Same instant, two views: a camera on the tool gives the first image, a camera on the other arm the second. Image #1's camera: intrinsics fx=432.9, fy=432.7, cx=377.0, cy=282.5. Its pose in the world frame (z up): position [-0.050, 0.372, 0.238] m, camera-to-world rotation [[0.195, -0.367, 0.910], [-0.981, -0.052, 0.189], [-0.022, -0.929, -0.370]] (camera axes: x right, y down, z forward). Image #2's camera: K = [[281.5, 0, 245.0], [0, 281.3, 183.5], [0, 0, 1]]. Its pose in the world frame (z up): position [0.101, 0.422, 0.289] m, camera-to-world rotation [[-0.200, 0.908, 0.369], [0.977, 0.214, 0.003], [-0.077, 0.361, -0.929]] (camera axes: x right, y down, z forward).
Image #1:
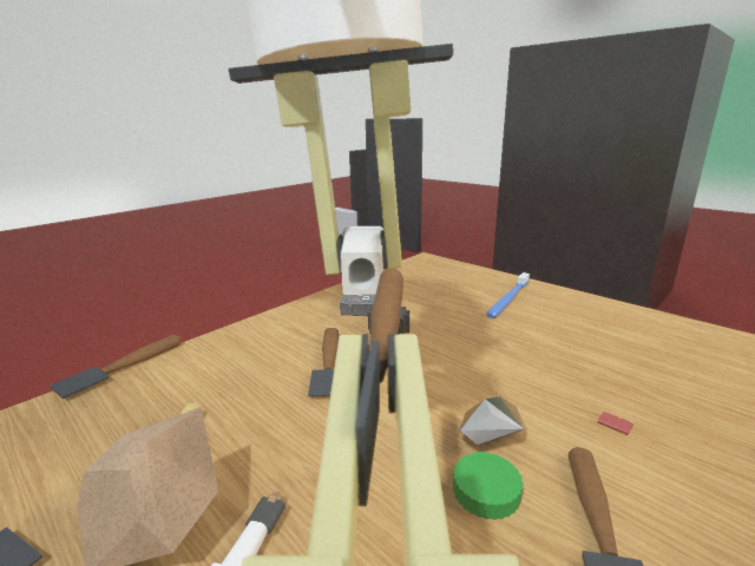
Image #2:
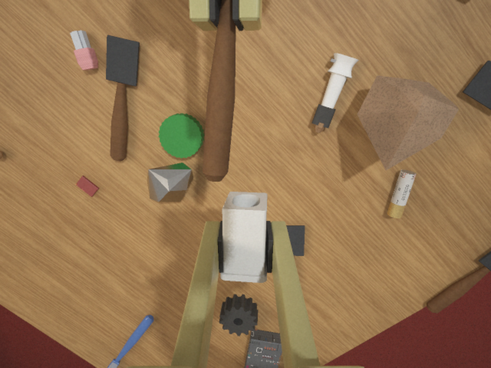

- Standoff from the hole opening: 11.7 mm
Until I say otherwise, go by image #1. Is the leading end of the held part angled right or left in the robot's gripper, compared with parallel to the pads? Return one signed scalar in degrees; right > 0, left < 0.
6
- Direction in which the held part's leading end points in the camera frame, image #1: [0.10, -0.42, 0.90]
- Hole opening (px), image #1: (361, 273)
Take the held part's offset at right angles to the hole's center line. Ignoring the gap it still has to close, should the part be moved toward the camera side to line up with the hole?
No
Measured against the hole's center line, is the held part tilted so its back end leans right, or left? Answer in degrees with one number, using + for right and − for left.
-6
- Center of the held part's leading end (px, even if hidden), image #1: (391, 279)
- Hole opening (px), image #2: (246, 200)
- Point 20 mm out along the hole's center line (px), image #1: (360, 289)
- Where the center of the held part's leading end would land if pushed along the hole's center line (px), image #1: (391, 270)
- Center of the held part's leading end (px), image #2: (214, 178)
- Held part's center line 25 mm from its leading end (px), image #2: (218, 129)
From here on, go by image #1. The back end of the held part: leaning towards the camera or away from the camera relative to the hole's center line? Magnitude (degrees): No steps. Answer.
0 deg
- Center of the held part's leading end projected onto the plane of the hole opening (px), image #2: (215, 200)
